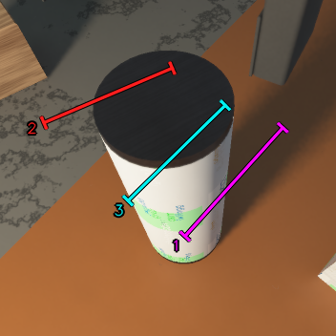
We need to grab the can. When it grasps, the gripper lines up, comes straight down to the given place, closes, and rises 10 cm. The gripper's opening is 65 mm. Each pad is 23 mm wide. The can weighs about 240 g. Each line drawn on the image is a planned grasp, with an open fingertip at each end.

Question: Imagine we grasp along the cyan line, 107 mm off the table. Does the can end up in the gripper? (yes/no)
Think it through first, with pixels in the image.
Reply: Open fingertips: [128, 200] and [225, 105]
Way in: clear.
The fingers overlap it by 27 mm from their tips.
Width at the pads: 52 mm
Once gripped, the pads press on it head-on.
Weight: about 240 g
Center of mass: [178, 186], 6 mm horizontally from the middle of where it's gripped
The pads can hold that.
Answer: yes
